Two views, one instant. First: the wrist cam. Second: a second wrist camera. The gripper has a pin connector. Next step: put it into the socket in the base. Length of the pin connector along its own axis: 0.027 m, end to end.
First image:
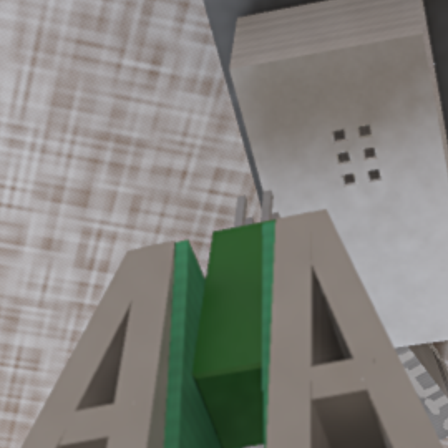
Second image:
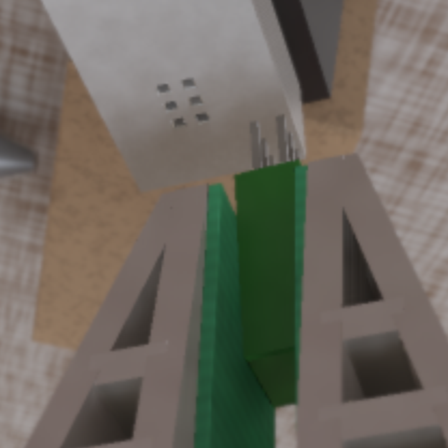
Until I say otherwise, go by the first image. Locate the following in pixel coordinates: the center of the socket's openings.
[356, 155]

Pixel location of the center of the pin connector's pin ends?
[262, 218]

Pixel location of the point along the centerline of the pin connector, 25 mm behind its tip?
[244, 394]

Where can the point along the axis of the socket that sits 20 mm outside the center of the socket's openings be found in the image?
[355, 280]

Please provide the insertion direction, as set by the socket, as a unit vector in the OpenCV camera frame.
[0.07, -0.63, 0.77]

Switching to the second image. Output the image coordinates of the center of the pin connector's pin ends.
[275, 138]

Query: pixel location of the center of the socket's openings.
[183, 104]

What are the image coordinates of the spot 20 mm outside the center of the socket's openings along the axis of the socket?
[187, 265]

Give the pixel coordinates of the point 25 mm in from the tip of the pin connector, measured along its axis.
[292, 360]

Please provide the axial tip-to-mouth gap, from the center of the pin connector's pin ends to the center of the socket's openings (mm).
7.5 mm

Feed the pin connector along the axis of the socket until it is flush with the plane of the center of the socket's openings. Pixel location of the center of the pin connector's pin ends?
[270, 81]

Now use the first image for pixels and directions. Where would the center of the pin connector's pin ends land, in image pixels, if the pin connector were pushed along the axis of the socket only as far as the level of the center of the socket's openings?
[267, 175]

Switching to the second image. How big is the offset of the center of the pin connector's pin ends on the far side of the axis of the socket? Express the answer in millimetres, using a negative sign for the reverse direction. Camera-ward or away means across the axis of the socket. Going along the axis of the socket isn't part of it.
-2.6

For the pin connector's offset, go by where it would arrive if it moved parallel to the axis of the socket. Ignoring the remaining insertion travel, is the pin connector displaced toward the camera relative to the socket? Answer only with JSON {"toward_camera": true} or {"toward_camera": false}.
{"toward_camera": true}

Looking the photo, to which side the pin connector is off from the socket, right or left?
Right

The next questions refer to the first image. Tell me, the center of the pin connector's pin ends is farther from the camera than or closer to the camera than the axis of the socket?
Farther

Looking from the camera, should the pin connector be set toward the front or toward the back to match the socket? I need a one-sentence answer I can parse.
It should be set toward the front.

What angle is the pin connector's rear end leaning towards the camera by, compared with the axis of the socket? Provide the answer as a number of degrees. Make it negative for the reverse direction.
0
